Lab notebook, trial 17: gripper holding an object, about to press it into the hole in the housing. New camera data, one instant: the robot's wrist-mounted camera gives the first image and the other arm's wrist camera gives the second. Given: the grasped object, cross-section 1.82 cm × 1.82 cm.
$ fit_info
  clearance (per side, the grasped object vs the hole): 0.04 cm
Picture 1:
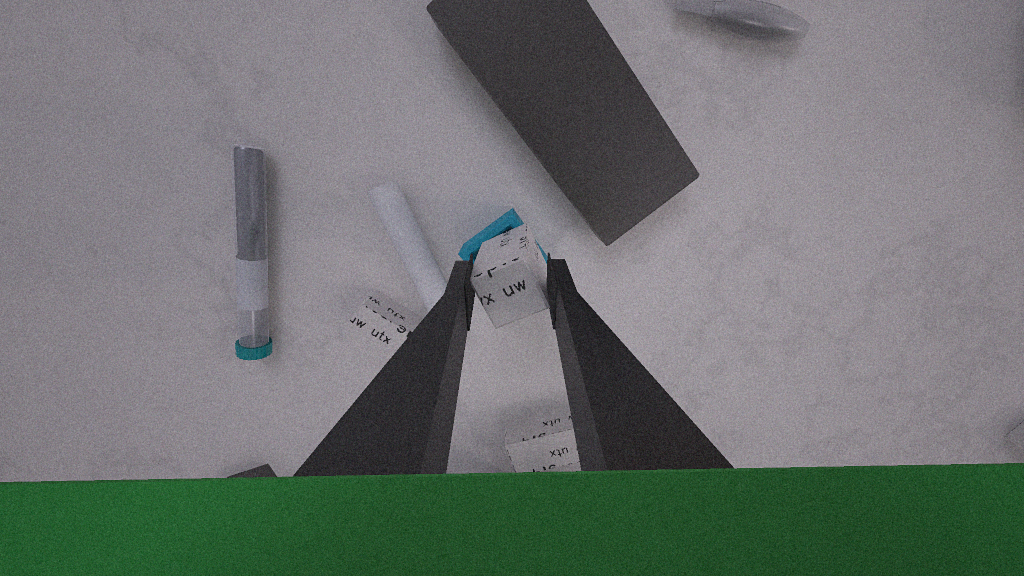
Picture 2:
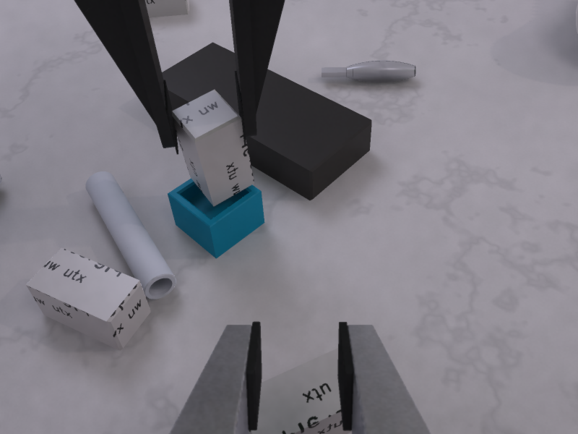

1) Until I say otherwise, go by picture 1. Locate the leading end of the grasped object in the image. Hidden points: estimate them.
(515, 253)
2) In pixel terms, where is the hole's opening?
(505, 261)
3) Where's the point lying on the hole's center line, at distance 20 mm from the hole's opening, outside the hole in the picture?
(504, 276)
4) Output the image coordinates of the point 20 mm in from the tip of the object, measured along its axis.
(512, 273)
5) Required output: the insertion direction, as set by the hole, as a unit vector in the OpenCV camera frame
[0.00, -0.31, 0.95]
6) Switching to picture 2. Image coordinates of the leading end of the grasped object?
(222, 181)
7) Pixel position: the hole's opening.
(214, 191)
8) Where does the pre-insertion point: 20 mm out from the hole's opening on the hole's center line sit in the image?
(206, 152)
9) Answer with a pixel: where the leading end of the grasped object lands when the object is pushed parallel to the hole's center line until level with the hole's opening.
(223, 184)
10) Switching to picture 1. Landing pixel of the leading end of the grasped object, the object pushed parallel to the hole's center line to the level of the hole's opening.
(515, 252)
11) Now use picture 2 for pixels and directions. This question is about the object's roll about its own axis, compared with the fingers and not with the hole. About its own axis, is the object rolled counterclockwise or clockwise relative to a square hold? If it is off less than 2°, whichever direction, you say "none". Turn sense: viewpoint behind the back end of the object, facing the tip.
Counterclockwise
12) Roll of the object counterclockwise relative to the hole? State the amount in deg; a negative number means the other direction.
-11
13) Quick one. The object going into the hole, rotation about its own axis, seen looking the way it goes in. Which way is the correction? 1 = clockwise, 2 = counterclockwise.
2
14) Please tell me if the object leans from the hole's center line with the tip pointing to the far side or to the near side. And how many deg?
6° to the far side
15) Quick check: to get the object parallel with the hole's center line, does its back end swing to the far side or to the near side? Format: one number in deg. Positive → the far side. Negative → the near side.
6
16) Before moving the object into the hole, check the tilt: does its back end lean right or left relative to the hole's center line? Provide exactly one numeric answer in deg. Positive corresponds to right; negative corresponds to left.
-3
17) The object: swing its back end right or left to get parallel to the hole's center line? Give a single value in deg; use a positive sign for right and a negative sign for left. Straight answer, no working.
3
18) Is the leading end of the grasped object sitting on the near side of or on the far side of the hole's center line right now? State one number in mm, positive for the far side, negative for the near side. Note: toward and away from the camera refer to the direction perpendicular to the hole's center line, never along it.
3.2
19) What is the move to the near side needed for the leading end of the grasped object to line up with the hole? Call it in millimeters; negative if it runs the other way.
3.2
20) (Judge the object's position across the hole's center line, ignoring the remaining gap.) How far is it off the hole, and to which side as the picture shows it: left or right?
3.9 mm to the right
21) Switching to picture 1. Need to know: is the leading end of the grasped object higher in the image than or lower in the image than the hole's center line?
Higher
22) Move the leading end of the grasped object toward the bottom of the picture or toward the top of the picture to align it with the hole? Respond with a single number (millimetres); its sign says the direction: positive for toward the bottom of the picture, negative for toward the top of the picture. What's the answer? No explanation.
3.4
